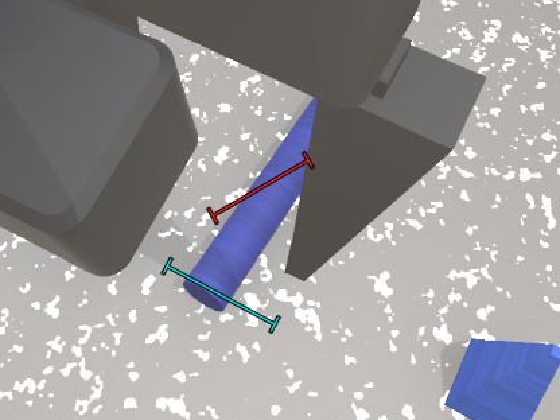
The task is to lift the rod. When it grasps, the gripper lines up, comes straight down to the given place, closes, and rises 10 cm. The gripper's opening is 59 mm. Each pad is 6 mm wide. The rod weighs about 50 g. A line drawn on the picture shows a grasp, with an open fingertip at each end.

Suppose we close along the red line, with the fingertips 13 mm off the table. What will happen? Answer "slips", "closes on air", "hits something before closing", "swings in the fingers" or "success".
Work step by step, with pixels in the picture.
Open fingertips: (212, 215) and (308, 160)
Way in: a finger hits the rod at (307, 147).
Answer: hits something before closing
